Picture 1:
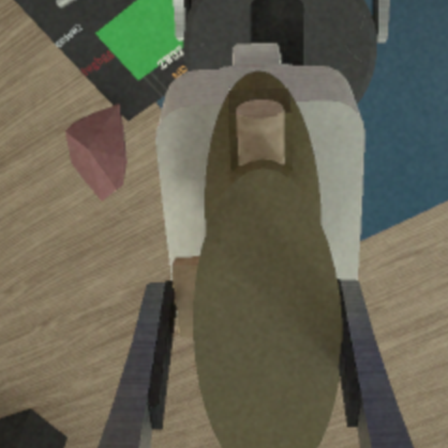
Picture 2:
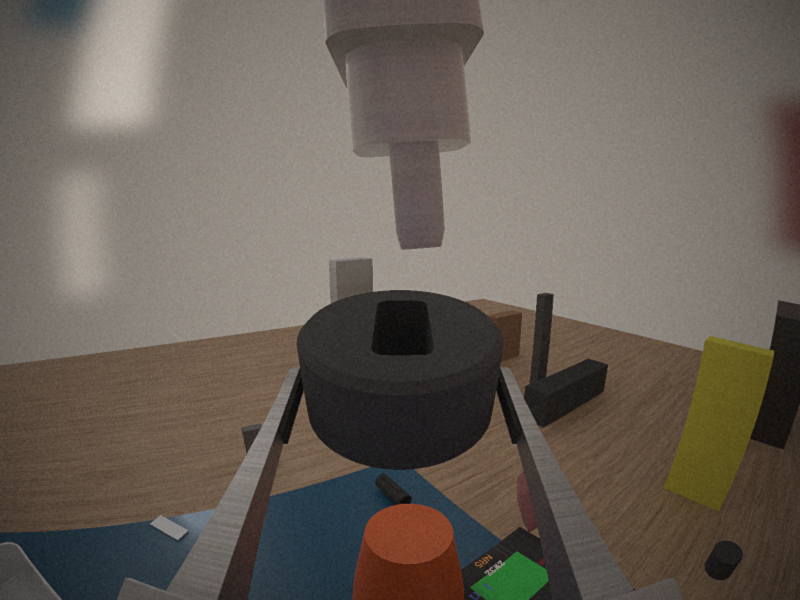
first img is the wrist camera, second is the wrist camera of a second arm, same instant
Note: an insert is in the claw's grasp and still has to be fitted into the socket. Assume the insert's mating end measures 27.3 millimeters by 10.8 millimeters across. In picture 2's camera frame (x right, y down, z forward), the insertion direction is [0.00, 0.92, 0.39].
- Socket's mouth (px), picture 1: [277, 53]
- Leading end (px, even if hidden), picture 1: [257, 90]
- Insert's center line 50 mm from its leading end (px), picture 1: [262, 195]
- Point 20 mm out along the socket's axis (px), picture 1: [273, 71]
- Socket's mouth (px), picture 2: [402, 324]
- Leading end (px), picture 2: [418, 241]
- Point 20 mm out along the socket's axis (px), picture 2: [402, 250]
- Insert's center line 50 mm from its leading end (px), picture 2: [401, 51]
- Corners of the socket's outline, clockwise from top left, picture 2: [377, 300], [426, 300], [435, 355], [370, 355]
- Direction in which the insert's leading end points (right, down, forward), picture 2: [0.08, 0.96, 0.28]
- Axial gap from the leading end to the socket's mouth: 21 mm
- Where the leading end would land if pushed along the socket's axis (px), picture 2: [416, 316]
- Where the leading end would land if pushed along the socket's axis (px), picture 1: [262, 70]
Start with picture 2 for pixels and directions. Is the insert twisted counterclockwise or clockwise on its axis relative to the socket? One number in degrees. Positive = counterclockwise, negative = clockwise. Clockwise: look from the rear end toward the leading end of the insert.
+1
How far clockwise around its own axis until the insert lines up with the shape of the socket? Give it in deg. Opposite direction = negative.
+1
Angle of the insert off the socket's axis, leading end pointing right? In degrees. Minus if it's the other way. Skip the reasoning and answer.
+5
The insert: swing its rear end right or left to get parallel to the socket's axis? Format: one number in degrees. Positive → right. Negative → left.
+5
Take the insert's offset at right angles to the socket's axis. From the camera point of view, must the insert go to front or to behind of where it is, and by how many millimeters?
To front, 5 mm
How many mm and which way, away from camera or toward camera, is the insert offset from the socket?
5 mm away from the camera.
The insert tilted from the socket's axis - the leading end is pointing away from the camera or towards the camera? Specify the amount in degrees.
Towards, 6°
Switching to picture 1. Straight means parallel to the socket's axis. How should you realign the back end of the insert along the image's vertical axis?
Tilt it up
